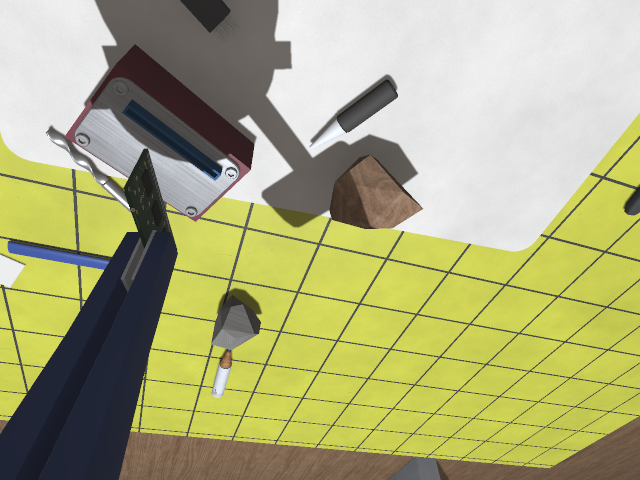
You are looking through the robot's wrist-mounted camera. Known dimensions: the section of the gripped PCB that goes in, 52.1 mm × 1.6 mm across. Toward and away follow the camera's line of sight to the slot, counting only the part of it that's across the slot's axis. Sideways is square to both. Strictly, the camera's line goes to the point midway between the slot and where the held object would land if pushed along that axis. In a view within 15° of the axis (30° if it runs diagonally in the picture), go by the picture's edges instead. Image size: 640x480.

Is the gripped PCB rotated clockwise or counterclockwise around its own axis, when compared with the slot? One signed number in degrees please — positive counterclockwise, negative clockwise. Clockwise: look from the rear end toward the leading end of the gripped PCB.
-43
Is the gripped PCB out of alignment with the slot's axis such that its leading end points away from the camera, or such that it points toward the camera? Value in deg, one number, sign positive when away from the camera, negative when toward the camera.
4
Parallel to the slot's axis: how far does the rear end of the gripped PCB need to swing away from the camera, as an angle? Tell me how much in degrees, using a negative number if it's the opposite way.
4
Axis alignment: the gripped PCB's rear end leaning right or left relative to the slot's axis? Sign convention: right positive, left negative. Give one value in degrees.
1
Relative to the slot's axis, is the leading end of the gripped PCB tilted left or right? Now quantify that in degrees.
left, 1°
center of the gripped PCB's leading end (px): (162,203)
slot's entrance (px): (174,145)
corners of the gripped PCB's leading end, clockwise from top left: (144,149), (148,149), (177,248), (173,248)
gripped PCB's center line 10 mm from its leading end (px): (157,216)
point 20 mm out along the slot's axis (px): (165,165)
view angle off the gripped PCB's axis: 36°
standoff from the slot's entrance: 49.5 mm
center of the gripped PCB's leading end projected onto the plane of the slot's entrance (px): (184,148)
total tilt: 4°
